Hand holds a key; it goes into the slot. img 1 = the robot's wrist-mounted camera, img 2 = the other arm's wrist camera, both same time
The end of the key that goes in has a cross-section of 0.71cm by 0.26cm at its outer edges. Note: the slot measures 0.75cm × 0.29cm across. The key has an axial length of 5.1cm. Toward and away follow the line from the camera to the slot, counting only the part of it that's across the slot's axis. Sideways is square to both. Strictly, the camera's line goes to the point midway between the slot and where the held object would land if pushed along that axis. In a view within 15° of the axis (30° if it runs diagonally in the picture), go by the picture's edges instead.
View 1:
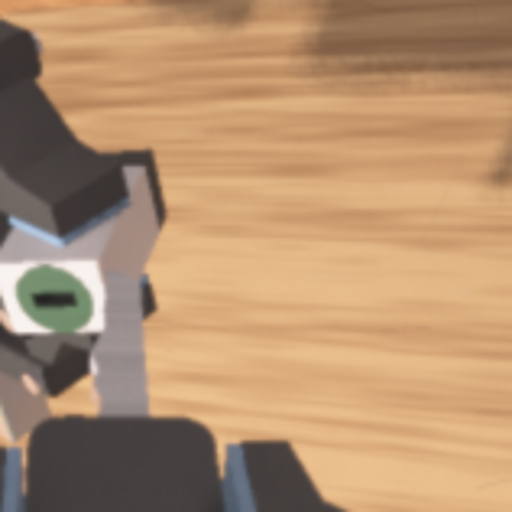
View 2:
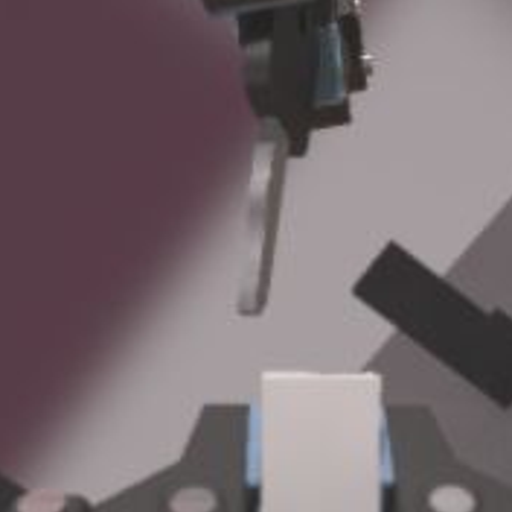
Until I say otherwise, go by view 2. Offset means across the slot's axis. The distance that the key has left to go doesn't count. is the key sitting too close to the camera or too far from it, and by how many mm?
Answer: too far from the camera, 14.3 mm

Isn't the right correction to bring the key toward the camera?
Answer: Yes

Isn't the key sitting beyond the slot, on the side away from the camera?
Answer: Yes

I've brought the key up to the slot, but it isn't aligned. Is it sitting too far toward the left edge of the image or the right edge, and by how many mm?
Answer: The left edge, 9.0 mm

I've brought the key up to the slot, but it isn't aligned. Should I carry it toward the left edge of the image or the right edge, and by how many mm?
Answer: The right edge, 9.0 mm

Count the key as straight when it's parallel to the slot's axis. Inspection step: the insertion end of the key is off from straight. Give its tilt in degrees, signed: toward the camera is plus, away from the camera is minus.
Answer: 16.0°

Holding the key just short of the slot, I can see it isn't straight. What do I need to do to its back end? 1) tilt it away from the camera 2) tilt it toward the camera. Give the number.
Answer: 2

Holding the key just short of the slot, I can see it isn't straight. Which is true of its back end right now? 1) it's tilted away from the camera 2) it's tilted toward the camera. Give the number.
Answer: 1

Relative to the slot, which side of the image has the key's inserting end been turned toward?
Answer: Left

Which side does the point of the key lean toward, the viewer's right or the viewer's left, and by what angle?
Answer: The viewer's left, 7.1°
